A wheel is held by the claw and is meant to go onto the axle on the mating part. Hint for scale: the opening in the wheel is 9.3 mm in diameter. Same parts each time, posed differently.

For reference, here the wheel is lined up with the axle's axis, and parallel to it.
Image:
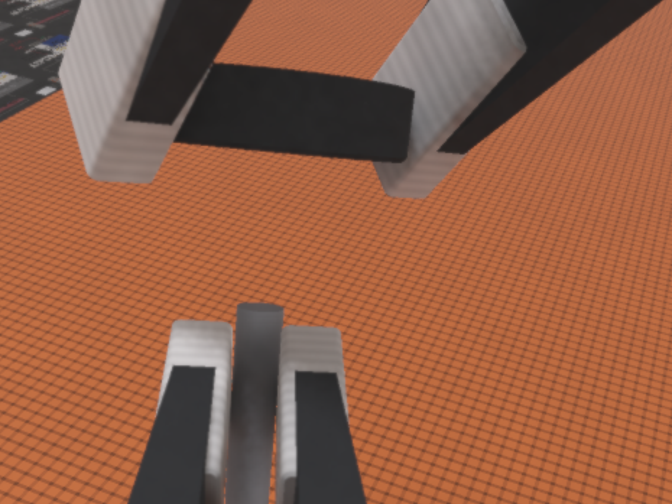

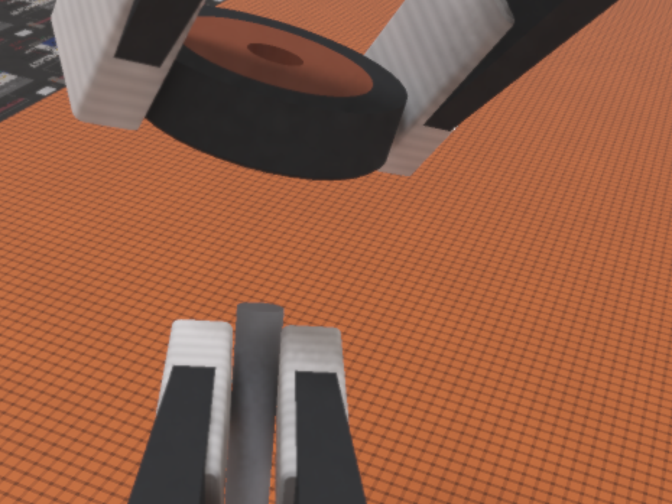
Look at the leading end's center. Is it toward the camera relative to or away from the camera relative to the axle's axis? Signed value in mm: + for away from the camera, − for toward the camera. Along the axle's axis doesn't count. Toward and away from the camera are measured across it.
3.9

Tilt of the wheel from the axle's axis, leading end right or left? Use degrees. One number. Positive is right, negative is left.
-10

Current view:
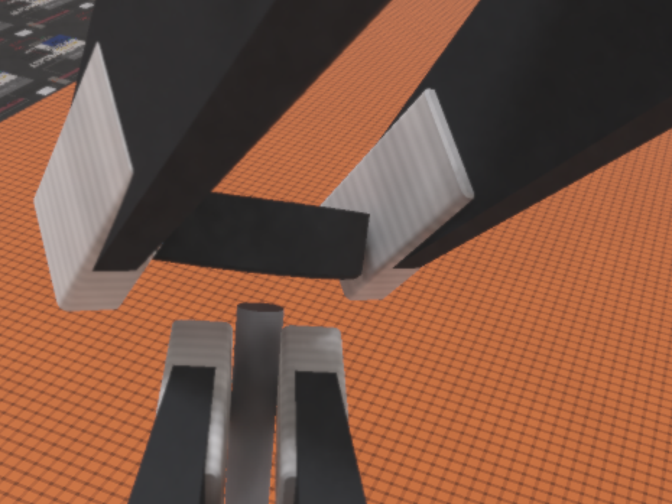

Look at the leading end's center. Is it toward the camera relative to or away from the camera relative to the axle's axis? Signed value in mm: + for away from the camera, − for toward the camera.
2.2

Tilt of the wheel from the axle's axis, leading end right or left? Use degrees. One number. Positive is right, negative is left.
-2

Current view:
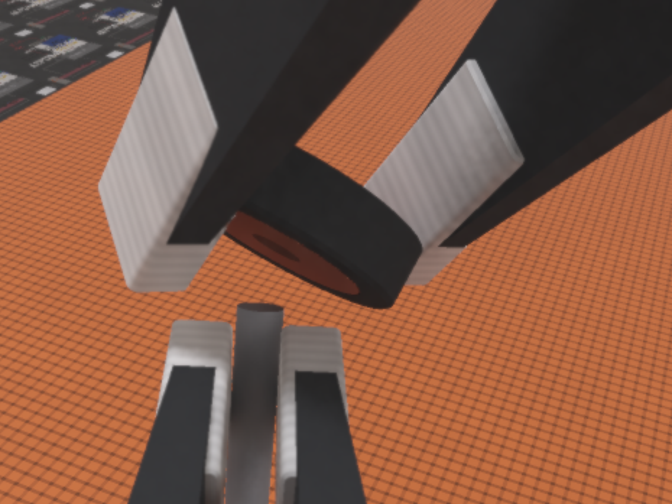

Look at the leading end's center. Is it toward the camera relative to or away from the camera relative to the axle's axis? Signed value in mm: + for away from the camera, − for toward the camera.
-0.3

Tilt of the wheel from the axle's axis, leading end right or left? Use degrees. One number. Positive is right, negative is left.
-24

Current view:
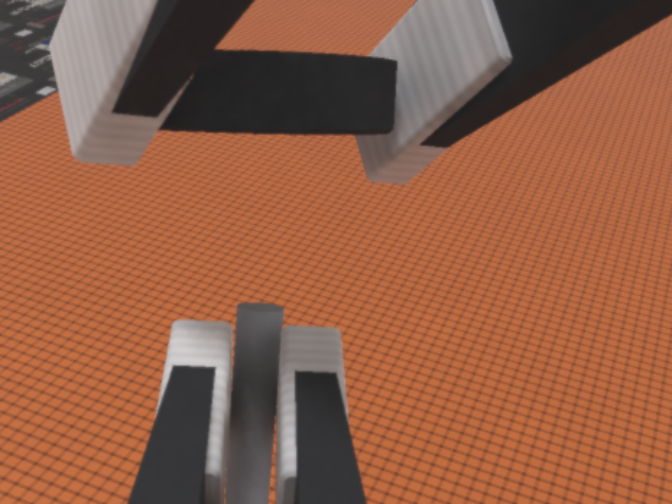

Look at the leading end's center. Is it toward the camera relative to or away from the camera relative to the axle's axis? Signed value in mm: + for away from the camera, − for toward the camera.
3.4

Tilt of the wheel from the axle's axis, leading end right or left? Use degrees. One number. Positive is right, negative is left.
4

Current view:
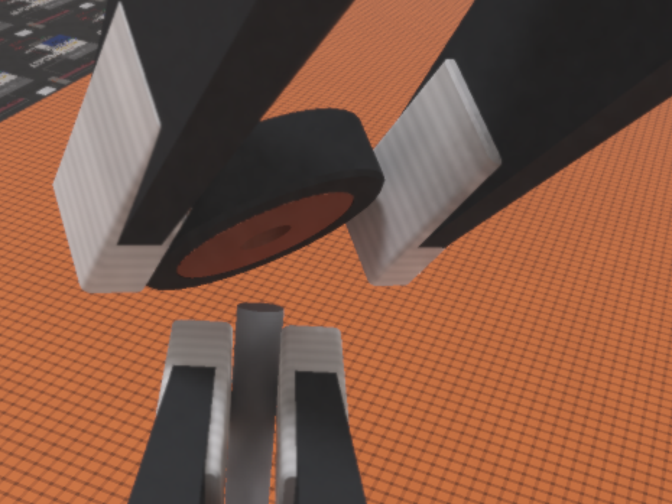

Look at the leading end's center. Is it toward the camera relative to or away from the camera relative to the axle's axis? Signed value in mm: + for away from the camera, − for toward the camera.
-0.1

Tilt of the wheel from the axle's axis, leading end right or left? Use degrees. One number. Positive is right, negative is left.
27

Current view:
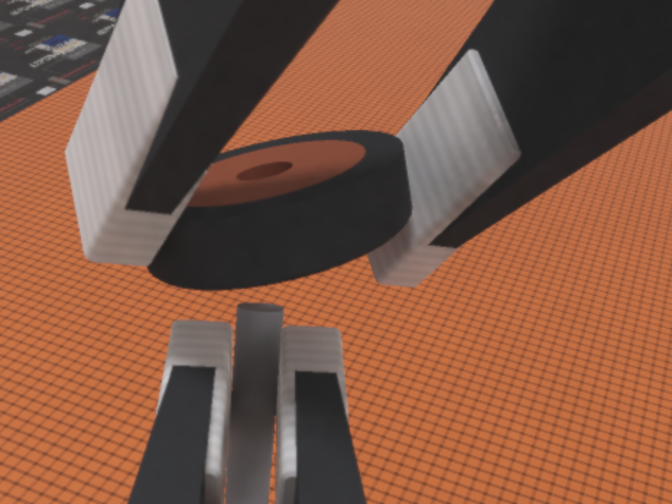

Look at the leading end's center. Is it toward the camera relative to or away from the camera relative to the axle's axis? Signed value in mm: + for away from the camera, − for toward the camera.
-3.6

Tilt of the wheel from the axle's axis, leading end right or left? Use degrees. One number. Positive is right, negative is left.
17

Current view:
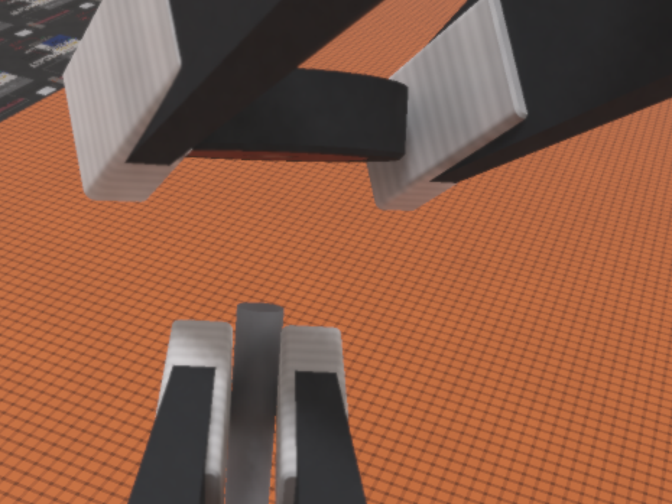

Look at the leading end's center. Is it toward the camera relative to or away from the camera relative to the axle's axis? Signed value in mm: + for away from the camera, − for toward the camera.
1.4

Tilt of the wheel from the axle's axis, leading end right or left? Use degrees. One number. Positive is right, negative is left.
4
